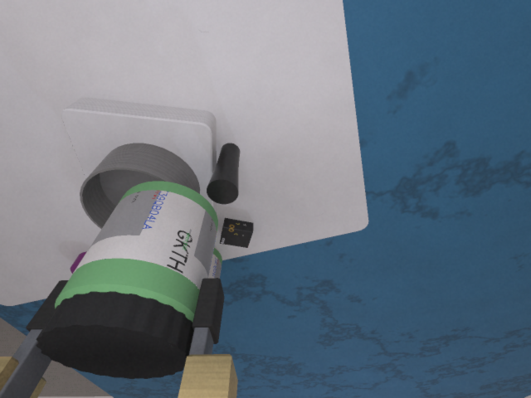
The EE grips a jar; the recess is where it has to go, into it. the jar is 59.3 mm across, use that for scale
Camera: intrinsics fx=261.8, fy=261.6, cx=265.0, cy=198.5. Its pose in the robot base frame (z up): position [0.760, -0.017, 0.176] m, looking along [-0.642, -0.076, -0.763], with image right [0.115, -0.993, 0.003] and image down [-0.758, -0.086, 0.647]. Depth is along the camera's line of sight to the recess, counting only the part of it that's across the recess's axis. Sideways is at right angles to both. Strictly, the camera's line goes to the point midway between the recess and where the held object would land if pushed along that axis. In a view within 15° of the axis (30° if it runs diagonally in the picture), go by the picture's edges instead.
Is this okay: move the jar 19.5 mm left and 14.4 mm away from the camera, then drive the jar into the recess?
Yes. It's already straight, so go ahead.
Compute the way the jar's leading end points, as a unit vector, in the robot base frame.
[0.00, 0.00, -1.00]
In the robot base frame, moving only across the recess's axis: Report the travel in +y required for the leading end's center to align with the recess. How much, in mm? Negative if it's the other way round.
23.7
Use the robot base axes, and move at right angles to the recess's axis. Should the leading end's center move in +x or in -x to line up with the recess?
-x
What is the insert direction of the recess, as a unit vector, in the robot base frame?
[0.00, 0.00, -1.00]
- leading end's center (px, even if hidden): (171, 217)
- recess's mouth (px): (138, 211)
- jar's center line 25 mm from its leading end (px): (159, 248)
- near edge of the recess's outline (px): (152, 176)
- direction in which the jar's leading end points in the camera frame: [0.00, -0.65, 0.76]
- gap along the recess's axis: 7.0 mm
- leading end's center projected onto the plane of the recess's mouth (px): (174, 209)
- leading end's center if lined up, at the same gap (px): (134, 219)
